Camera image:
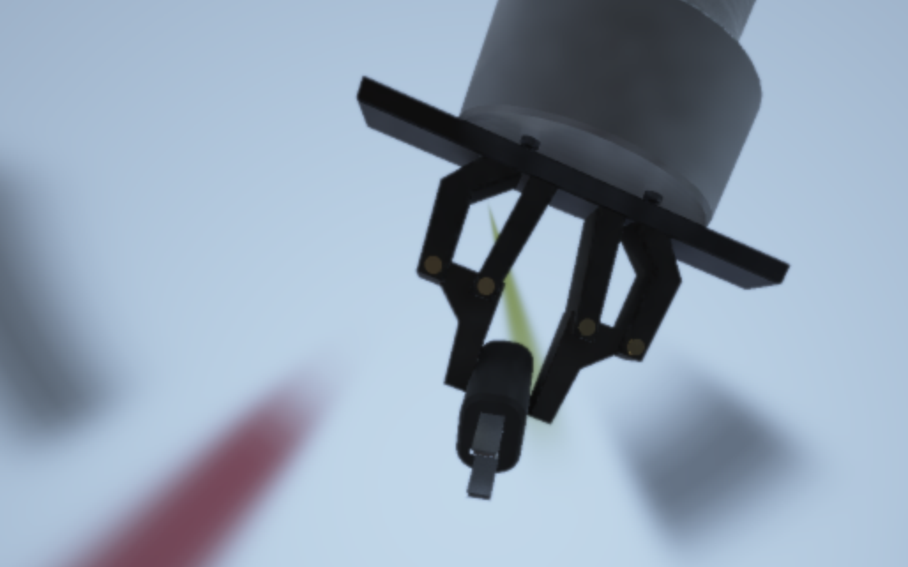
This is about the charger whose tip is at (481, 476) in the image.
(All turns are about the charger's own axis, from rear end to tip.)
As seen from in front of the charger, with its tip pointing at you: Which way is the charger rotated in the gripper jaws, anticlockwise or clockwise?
anticlockwise
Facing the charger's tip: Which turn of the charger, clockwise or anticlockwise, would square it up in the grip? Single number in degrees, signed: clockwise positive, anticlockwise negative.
14
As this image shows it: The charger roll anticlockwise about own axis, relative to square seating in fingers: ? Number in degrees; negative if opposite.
14
